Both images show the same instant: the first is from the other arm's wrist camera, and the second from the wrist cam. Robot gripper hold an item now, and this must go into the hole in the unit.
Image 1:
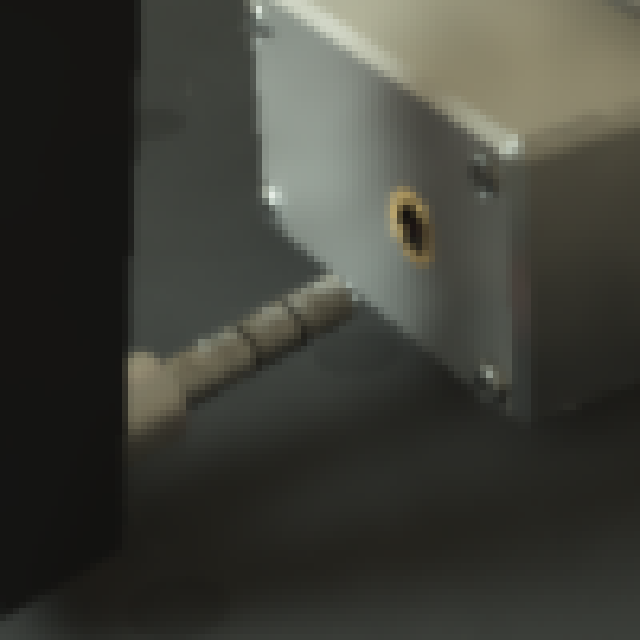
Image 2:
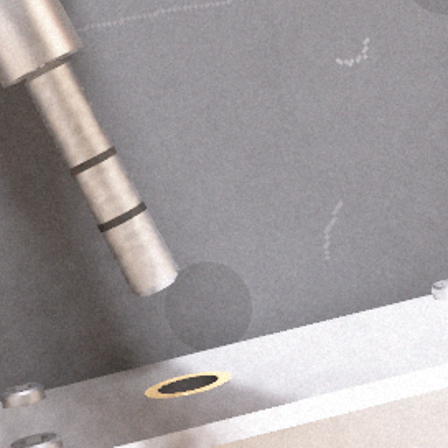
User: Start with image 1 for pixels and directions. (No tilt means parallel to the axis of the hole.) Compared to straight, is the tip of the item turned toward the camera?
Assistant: No
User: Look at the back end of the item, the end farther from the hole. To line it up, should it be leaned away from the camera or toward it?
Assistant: Away
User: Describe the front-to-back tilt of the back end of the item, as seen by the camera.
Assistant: Leaning toward the camera
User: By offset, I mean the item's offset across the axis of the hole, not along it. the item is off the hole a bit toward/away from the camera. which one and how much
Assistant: away, 3.6 mm
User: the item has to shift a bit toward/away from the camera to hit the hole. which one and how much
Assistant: toward, 3.6 mm
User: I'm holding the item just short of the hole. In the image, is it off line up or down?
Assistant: down
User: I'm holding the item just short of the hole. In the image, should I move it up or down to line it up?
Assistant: up
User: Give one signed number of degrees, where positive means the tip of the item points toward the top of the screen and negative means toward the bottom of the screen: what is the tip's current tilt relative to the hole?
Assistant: 8
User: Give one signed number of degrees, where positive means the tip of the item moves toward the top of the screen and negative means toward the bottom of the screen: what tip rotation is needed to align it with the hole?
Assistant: -8
